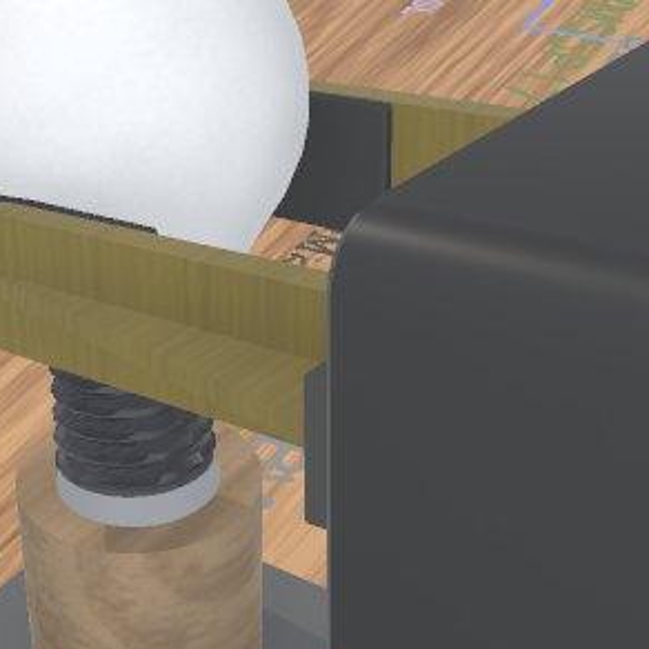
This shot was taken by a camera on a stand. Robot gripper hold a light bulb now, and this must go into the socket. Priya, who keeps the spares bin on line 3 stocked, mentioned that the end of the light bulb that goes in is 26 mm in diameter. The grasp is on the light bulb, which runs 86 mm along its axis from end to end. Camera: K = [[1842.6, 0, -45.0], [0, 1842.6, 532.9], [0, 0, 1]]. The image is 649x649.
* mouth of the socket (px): [138, 476]
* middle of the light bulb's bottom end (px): [135, 461]
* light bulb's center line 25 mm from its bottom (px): [127, 318]
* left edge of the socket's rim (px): [56, 481]
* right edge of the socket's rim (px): [220, 472]
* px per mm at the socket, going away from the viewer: 3.5
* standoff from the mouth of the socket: 10.8 mm
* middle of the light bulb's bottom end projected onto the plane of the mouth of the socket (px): [138, 514]
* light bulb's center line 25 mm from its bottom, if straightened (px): [128, 327]
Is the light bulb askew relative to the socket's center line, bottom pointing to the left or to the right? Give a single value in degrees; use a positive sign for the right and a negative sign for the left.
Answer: 0
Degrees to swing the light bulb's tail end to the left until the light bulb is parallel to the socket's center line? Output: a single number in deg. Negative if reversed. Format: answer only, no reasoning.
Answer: 0
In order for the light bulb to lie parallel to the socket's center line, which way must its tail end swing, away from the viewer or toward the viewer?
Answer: toward
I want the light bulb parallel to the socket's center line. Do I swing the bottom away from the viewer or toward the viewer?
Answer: away
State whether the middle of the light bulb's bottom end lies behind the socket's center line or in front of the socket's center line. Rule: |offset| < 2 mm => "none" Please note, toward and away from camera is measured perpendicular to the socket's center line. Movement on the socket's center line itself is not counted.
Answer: in front
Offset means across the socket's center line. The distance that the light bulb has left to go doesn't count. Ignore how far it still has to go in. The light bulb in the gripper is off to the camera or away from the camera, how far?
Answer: To the camera, 10.5 mm.
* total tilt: 7°
